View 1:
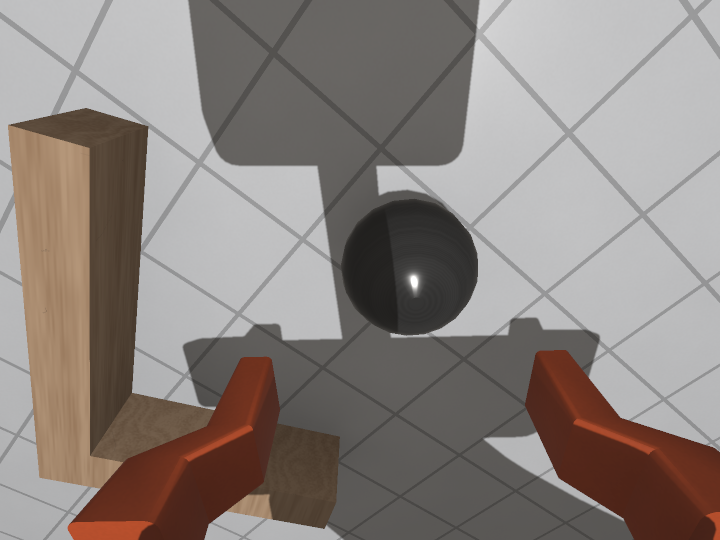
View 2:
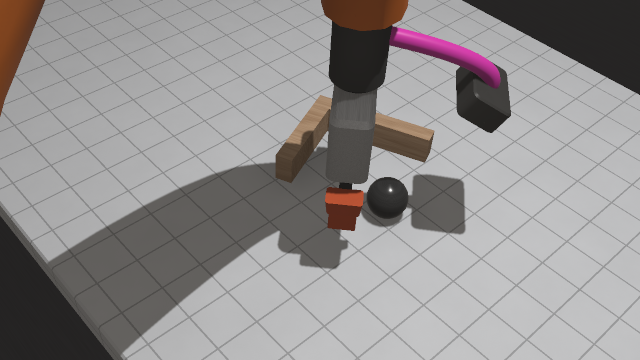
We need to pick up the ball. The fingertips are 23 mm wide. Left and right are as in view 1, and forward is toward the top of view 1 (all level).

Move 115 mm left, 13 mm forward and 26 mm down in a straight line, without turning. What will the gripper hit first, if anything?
The L-shaped wooden part
